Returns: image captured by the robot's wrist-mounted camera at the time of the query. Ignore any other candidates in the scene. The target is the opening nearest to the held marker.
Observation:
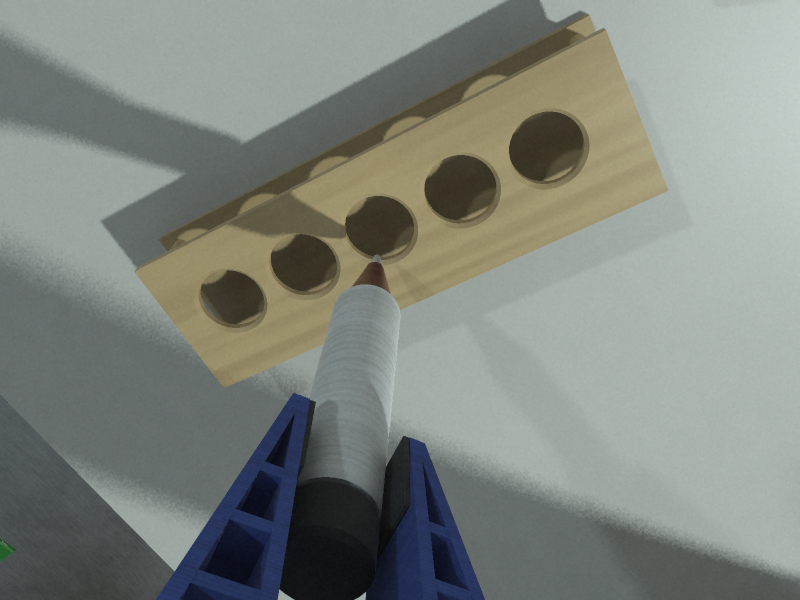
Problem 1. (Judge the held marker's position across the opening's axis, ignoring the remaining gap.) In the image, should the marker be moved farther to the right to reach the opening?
No
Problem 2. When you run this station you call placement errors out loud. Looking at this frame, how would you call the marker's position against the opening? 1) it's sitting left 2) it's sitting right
2
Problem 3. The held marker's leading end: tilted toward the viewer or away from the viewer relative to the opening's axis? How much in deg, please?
Away, 2°
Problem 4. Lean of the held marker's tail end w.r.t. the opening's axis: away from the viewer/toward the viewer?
Toward
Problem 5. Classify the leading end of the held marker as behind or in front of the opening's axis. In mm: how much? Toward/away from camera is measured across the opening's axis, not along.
Behind, 4.0 mm
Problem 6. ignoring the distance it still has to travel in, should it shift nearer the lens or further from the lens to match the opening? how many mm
nearer the lens, 4.0 mm
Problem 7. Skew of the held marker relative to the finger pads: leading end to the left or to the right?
Right
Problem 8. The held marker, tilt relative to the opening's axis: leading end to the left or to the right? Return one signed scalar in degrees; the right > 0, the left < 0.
1
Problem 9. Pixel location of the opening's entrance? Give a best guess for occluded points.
(379, 230)
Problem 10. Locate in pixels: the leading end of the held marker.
(377, 257)
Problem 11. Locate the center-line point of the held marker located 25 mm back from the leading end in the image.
(369, 297)
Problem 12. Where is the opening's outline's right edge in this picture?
(413, 236)
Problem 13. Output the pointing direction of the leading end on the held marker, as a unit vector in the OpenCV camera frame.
[0.05, -0.45, 0.89]
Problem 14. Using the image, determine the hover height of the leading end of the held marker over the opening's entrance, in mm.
9.2 mm
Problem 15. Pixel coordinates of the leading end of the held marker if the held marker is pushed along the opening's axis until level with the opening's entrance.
(379, 243)
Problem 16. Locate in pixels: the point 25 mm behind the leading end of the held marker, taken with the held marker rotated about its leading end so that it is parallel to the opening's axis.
(370, 300)
